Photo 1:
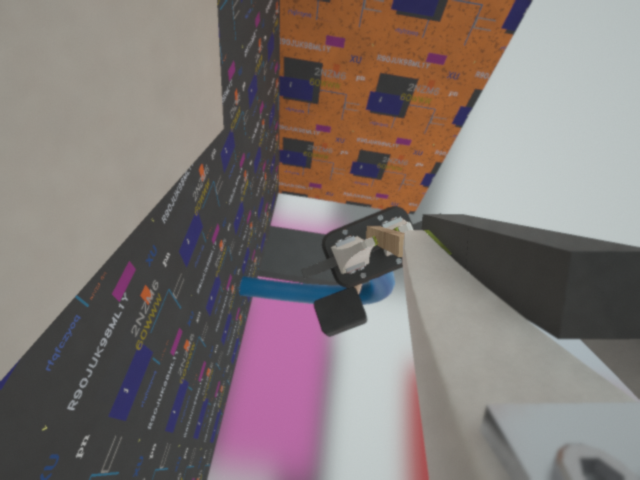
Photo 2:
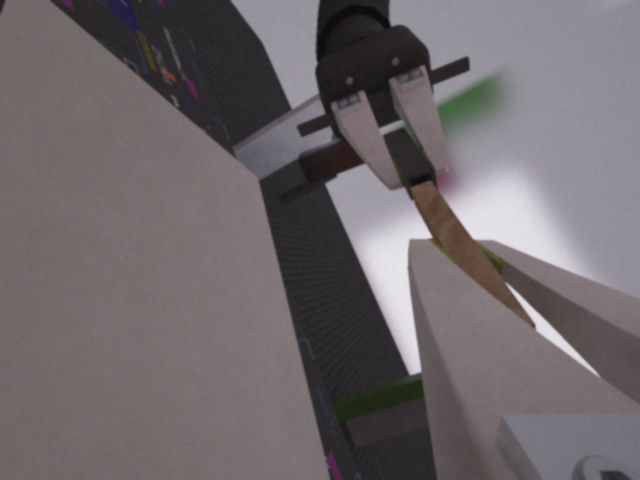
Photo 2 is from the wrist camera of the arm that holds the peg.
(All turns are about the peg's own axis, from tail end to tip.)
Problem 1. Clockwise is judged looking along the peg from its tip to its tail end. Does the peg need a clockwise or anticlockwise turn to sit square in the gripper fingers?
anticlockwise
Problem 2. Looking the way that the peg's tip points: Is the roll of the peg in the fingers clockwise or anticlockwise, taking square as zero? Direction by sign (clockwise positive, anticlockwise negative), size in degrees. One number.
-23
